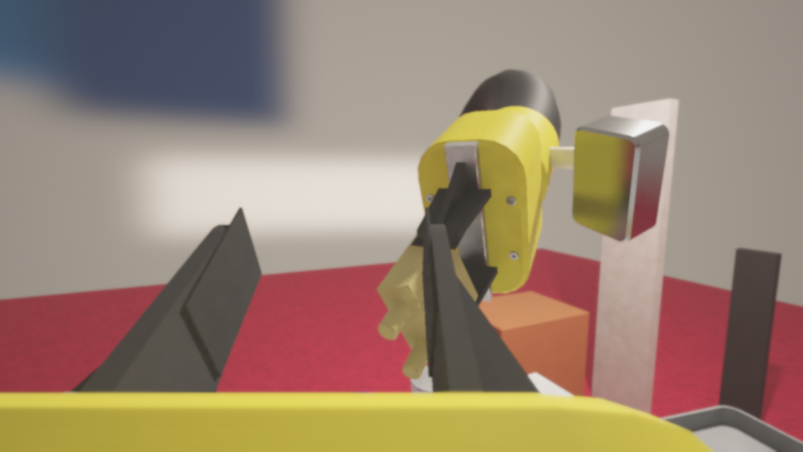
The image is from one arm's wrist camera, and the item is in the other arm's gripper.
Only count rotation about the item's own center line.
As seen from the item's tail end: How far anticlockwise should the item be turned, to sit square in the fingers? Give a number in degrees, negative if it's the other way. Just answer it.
17
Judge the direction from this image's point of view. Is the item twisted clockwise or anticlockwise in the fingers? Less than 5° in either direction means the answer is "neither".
Anticlockwise
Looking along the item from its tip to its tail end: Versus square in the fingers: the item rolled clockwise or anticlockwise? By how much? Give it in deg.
Anticlockwise, 17°
